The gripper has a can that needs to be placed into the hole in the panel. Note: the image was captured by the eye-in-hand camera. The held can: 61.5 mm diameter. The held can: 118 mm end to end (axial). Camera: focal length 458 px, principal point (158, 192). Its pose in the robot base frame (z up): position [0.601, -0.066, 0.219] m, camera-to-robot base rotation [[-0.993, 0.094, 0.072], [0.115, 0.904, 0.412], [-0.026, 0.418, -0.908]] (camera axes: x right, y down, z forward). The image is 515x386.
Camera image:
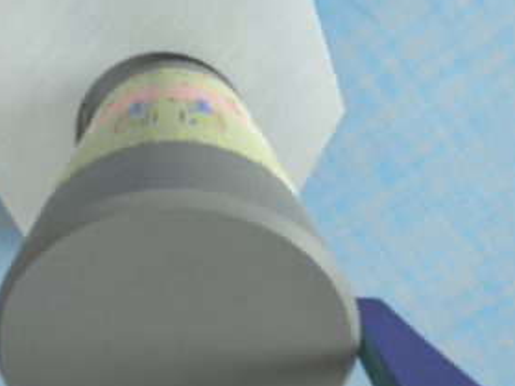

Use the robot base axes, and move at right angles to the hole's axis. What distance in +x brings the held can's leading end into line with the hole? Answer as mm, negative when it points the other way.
+4.0
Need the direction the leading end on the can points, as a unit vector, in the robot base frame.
[0.00, 0.00, -1.00]
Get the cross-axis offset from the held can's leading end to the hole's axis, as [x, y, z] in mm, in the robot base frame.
[4.0, 1.1, 0.0]
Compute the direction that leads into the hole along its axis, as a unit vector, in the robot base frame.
[0.00, 0.00, -1.00]
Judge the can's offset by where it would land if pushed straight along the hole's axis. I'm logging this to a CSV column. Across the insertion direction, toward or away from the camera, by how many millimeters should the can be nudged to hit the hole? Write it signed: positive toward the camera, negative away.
-1.7
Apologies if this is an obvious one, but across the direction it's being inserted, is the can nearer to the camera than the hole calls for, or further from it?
nearer
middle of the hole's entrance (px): (161, 142)
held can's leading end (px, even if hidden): (171, 139)
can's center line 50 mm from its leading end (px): (172, 191)
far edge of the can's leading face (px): (169, 203)
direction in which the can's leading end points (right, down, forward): [0.02, -0.42, 0.91]
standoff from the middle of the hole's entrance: 0.2 mm
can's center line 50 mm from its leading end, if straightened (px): (171, 191)
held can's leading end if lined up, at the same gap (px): (161, 142)
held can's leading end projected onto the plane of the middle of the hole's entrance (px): (171, 138)
